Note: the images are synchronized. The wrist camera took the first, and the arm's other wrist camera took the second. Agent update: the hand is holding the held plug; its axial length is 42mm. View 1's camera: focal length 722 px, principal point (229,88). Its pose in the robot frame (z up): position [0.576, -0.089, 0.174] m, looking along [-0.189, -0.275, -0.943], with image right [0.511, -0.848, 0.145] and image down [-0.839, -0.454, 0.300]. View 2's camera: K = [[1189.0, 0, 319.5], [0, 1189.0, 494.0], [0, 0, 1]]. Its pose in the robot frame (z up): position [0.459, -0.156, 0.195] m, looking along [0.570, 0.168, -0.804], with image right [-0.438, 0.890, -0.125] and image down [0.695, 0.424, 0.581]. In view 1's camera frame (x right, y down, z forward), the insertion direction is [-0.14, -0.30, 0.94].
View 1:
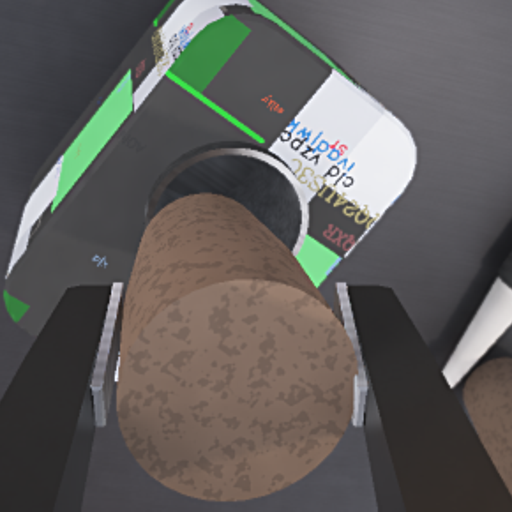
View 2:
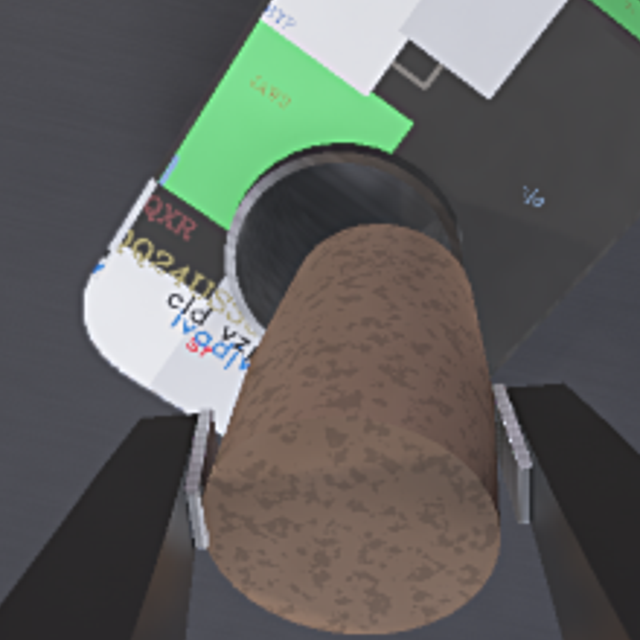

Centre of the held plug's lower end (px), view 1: (202,254)
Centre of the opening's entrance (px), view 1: (228,224)
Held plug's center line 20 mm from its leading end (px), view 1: (217,308)
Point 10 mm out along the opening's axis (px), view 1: (236,250)
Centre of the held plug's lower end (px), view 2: (381,304)
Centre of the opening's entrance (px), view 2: (342,269)
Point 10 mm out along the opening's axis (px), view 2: (334,303)
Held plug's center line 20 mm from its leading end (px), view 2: (367,402)
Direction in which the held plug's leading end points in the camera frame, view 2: [0.12, -0.67, 0.73]
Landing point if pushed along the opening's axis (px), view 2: (388,269)
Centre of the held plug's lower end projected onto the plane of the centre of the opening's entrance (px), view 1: (196,226)
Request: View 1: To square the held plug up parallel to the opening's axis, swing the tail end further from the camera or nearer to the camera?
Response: Further
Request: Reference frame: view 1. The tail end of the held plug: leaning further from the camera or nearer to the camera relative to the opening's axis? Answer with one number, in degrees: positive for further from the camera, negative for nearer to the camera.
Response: -6.4
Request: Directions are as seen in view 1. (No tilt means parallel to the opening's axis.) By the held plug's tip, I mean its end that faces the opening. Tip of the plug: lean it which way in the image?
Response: Right
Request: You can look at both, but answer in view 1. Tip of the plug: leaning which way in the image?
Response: Left
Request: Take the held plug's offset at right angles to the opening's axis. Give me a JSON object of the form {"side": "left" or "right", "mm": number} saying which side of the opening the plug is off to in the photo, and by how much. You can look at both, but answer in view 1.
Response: {"side": "left", "mm": 6}
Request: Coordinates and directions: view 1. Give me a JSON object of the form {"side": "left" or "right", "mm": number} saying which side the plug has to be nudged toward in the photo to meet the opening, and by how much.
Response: {"side": "right", "mm": 6}
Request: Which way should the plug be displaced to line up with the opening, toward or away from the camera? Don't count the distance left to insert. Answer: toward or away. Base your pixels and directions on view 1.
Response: away
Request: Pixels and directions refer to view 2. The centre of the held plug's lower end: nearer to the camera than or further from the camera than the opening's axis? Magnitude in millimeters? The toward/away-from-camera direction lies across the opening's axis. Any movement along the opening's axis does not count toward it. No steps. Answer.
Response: 1 mm nearer
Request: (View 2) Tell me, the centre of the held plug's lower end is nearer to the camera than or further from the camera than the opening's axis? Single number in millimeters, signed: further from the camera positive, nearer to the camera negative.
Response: -1
